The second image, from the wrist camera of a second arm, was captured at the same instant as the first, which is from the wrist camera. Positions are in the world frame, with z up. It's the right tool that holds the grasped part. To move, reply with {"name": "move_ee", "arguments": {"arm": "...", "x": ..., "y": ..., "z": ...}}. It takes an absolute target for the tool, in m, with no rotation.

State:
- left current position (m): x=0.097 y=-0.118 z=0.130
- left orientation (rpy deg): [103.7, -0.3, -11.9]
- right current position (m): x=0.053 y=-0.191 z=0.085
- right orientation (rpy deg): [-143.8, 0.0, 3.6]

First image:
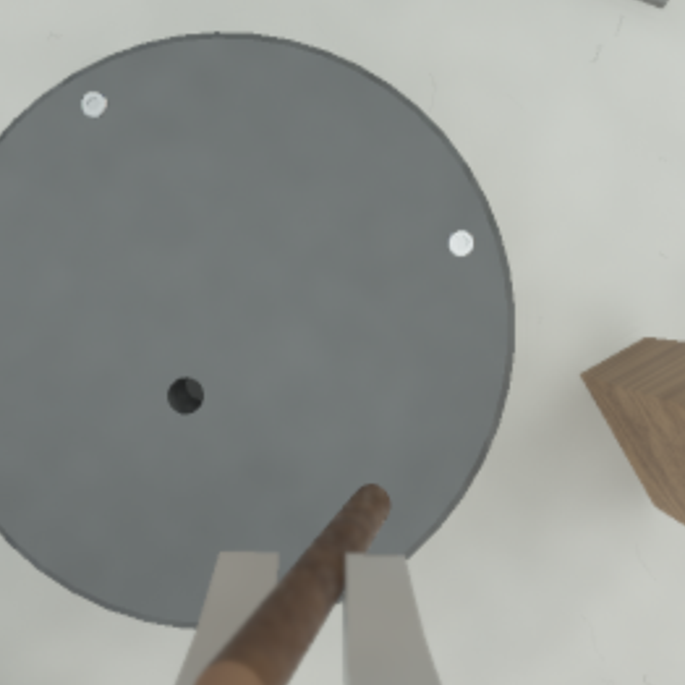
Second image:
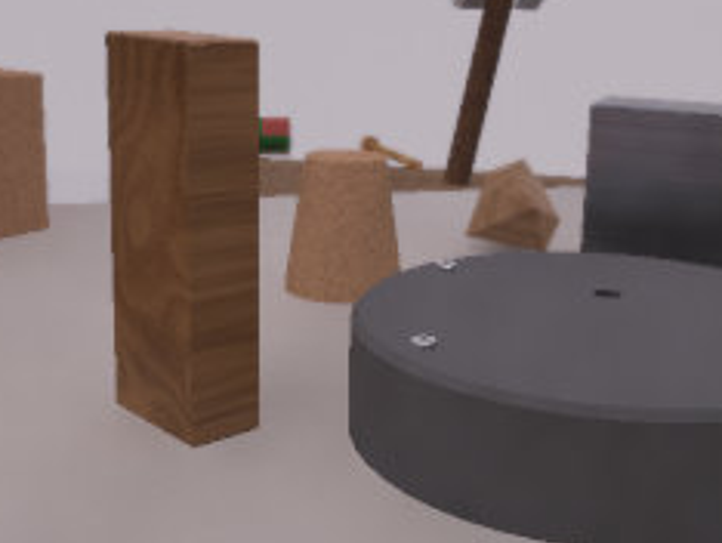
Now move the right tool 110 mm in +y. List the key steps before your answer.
Now at x=0.053 y=-0.191 z=0.085
Move by x=0.000 y=0.110 z=0.000
x: 0.053 + 0.000 = 0.053
y: -0.191 + 0.110 = -0.081
z: 0.085 + 0.000 = 0.085
Final answer: {"name": "move_ee", "arguments": {"arm": "right", "x": 0.053, "y": -0.081, "z": 0.085}}
